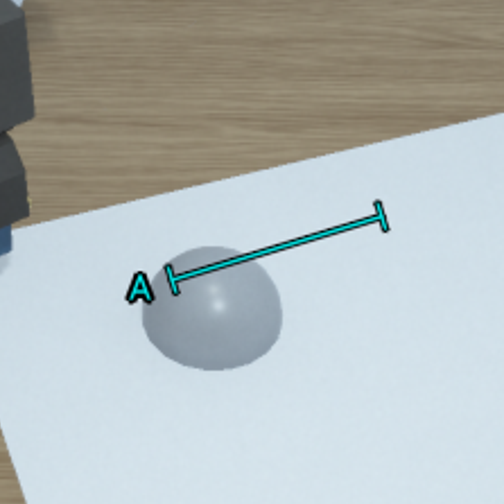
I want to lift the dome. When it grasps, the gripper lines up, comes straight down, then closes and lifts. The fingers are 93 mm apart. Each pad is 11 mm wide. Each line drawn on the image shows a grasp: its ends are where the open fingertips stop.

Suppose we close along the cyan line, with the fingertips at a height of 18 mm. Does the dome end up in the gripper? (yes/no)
no
